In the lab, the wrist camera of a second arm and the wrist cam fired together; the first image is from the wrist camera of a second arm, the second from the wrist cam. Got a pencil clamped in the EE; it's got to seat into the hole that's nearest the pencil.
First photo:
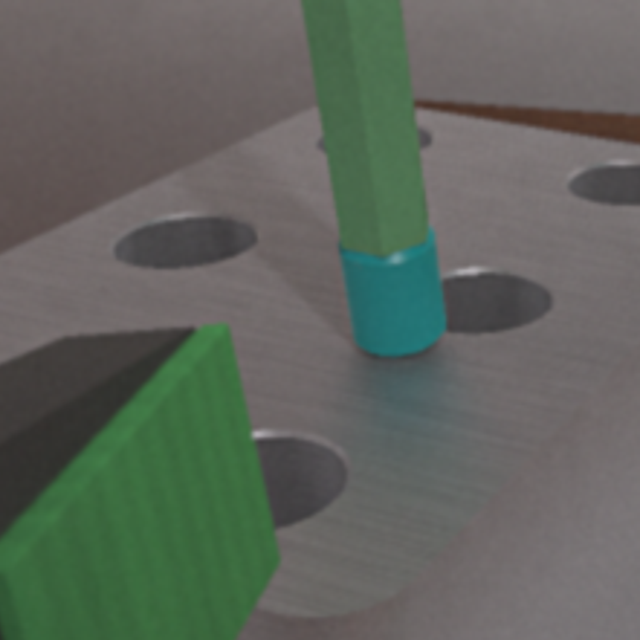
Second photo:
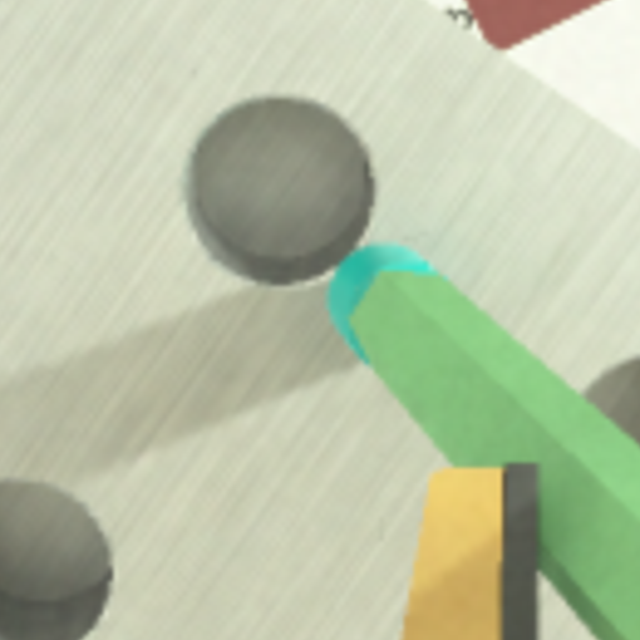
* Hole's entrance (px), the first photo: (480, 299)
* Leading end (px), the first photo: (400, 335)
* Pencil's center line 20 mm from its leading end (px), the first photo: (378, 183)
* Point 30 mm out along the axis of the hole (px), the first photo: (470, 63)
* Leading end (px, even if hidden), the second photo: (381, 296)
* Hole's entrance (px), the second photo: (280, 192)
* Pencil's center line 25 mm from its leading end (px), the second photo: (428, 344)
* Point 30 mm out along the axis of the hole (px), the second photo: (280, 215)
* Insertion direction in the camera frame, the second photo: [-0.15, -0.10, 0.98]
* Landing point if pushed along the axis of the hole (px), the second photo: (381, 295)
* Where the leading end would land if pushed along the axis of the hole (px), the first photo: (401, 341)
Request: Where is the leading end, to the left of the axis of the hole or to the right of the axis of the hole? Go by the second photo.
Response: Right
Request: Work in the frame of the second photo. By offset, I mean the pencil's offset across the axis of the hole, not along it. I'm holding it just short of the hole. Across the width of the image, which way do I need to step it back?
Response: To the left.
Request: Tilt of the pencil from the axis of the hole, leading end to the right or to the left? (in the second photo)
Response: Left
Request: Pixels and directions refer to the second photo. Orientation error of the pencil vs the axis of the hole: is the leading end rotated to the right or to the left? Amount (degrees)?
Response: Left, 7 deg
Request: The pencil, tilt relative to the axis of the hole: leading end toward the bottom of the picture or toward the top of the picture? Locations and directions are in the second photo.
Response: Up
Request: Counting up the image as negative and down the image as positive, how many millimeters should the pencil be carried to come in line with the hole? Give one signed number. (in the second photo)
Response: -9.7 mm
